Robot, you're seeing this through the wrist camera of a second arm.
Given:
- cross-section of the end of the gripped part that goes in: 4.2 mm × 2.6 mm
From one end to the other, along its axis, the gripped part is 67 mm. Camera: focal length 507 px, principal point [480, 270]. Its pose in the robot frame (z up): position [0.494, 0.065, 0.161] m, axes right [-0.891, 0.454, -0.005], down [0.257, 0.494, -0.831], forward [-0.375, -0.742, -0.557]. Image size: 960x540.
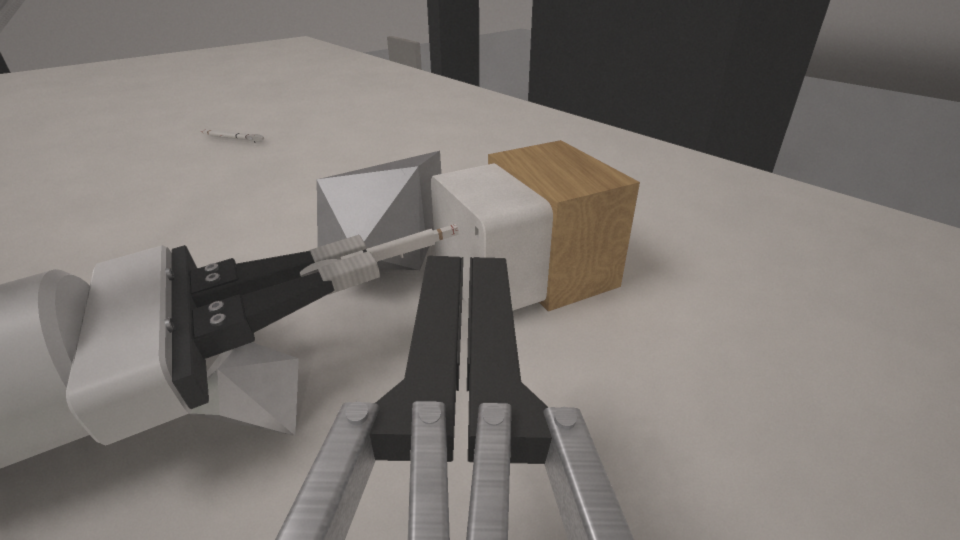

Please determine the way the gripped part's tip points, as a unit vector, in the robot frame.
[-0.99, 0.06, 0.09]
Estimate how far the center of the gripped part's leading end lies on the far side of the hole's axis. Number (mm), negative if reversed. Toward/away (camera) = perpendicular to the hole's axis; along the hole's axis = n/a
1
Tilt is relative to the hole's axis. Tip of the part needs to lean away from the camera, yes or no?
Yes
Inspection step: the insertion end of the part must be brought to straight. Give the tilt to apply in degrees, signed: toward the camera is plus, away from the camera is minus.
-5.7°
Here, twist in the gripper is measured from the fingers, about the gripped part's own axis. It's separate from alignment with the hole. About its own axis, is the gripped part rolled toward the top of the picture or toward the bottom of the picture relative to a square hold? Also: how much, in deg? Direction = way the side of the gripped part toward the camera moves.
Unclear from this view: somewhere between 34.0° up and 14.0° down. A closer look or another angle would help.
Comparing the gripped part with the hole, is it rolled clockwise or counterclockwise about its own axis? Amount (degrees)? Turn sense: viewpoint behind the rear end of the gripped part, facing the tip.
Can't tell exactly from this view: probably between 40.0° clockwise and 8.0° counterclockwise. I'd look again from closer, or from another side.
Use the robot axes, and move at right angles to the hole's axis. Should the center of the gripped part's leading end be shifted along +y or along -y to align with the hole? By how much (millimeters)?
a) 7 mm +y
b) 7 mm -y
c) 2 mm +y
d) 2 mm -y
c
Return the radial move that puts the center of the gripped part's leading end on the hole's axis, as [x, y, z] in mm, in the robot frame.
[0.0, 2.3, -2.6]
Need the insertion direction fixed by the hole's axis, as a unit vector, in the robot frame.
[-1.00, 0.00, 0.00]
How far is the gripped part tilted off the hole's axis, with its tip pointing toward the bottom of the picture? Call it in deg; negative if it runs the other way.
-2.8
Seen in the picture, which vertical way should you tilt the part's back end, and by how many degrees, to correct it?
Up, 2.8°
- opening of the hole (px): [476, 232]
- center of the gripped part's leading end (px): [457, 229]
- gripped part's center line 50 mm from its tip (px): [343, 263]
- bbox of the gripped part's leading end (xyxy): [455, 223, 458, 234]
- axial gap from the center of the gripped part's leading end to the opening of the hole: 8 mm
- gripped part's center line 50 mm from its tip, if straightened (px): [342, 257]
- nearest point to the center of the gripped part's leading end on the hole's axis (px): [459, 236]
